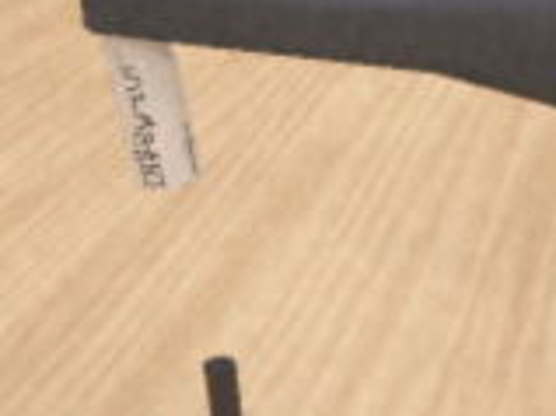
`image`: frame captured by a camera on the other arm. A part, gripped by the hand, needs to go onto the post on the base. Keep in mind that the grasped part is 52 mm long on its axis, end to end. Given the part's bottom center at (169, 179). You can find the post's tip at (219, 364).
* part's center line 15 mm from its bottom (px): (145, 80)
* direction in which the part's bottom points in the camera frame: [0.12, 0.86, 0.50]
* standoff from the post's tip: 30.4 mm
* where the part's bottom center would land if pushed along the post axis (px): (194, 352)
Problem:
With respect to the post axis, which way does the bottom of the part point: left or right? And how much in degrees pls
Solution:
right, 5°
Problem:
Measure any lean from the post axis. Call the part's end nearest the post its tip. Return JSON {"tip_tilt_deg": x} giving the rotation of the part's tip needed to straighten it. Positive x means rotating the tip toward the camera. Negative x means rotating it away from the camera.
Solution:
{"tip_tilt_deg": -6}
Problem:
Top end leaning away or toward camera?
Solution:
away
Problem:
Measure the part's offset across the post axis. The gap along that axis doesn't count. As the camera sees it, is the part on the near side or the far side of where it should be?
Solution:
the far side
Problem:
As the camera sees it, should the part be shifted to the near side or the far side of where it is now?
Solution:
the near side
